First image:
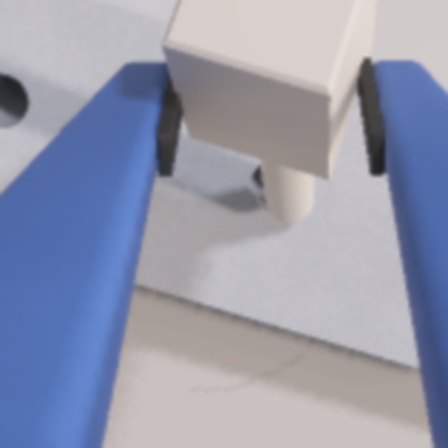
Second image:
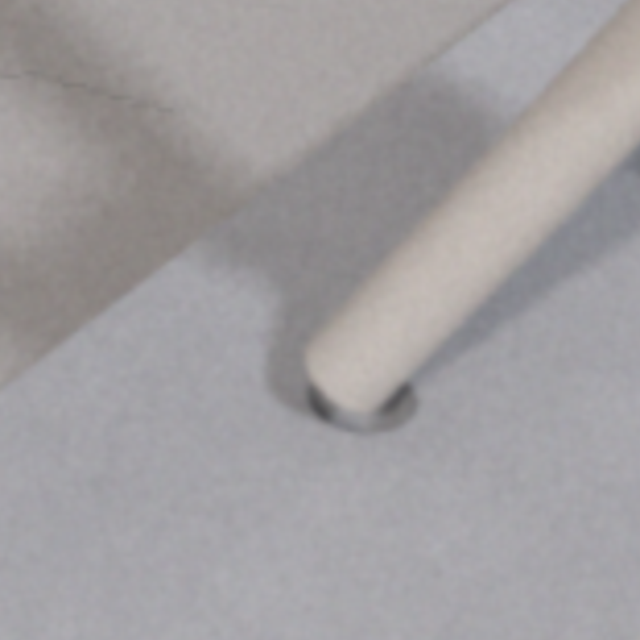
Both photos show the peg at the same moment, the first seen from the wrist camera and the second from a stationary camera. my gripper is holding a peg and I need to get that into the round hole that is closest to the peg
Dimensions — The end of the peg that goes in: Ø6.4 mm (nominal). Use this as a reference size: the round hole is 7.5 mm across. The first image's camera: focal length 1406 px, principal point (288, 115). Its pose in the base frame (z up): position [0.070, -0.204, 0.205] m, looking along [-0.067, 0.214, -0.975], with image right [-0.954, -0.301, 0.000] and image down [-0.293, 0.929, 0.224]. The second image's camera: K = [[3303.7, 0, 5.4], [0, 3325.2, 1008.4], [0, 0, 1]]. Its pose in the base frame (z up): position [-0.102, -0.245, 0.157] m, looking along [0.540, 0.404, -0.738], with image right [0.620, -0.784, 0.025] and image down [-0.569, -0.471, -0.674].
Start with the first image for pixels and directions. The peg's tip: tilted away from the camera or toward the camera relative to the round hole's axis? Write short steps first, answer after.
Tip at (289, 199)
50 mm back along its center line: (280, 78)
If it were straight, that would be at (290, 342)
The difference has a component of 244.5 px toward the camera
At about 9.69 px/mm, that's 244.5 / 9.69 = 25.2 mm
Its back end leans asin(25.2 / 50) = 30° that way, so its tip points away from the camera
Answer: Away
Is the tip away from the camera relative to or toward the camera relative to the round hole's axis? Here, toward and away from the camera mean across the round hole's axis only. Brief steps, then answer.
The first image: tip at (289, 199), round hole at (277, 185)
The second image: tip at (342, 375), round hole at (362, 398)
Let g be the gap along the axis, d the offset away from the first image's camera, and s the offset to the right in the first image
s ≈ 1.7 mm
In the first image it looks 1.8 mm out along the axis: 0.27 g + 0.96 d - 0.02 s = 1.8
In the second image it looks 1.3 mm out along the axis: 0.8 g + 0.13 d - 0.58 s = 1.3
Solving: g = 2.7 mm, d = 1.2 mm
Answer: Away
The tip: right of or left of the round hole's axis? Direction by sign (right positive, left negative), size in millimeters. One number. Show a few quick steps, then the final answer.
Tip at (289, 199), round hole at (277, 185)
Gap along the axis ≈ 2.7 mm
Pushed straight in, it lands at (289, 194)
Its miss has a component of 12.5 px right
Scale that way ≈ 7.37 px/mm
Offset = 12.5 / 7.37 = 1.7 mm
Answer: 1.7
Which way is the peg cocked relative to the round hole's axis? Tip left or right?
Right
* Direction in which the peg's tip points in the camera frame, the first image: [0.02, 0.30, 0.95]
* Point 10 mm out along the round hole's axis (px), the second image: (378, 273)
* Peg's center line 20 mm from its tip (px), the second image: (528, 182)
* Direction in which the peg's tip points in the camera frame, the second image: [-0.50, 0.46, 0.74]
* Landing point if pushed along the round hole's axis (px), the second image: (338, 408)
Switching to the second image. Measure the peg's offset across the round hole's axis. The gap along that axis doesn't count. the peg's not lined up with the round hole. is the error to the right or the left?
to the left
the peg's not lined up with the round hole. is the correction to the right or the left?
to the right
